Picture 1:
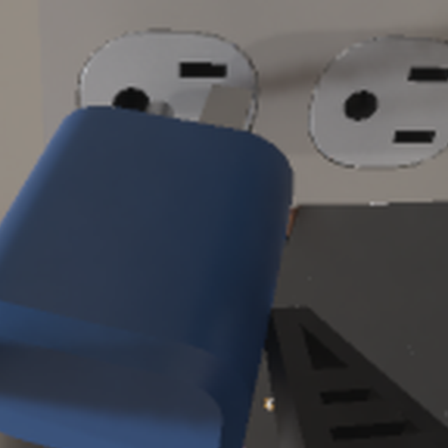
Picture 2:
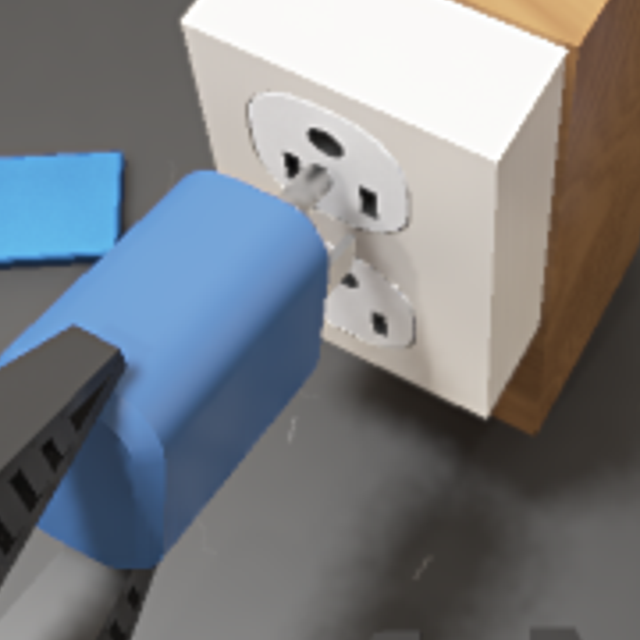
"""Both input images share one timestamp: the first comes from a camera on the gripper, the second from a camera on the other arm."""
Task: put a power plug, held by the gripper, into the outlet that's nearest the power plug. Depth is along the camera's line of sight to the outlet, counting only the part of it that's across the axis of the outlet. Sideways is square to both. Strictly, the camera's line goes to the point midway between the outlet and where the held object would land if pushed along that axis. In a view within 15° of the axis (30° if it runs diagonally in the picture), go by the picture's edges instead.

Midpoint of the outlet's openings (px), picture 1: (168, 103)
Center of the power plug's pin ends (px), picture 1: (197, 118)
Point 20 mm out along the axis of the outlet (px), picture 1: (175, 182)
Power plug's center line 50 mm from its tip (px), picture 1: (103, 362)
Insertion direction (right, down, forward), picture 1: [-0.11, -0.54, 0.84]
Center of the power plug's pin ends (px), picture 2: (316, 205)
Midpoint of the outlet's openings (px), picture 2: (328, 166)
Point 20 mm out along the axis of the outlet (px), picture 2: (253, 274)
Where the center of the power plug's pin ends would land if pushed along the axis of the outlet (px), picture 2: (331, 183)
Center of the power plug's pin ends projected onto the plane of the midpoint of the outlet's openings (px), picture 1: (195, 103)
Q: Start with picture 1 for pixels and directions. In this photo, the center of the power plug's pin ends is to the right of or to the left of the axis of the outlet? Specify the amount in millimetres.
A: Right, 4 mm
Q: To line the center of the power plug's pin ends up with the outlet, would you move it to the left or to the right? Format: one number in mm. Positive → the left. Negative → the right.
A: 4
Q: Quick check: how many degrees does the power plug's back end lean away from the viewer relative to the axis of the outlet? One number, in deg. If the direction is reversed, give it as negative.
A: -3
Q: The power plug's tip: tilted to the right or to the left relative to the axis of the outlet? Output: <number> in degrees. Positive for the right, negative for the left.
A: 17
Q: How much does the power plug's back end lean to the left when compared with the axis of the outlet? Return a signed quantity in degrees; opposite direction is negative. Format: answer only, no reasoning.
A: 17
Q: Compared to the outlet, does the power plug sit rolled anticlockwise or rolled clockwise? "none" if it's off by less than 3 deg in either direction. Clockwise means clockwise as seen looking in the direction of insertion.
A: none
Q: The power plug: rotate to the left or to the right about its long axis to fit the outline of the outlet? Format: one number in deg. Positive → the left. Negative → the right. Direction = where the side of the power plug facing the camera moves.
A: 0
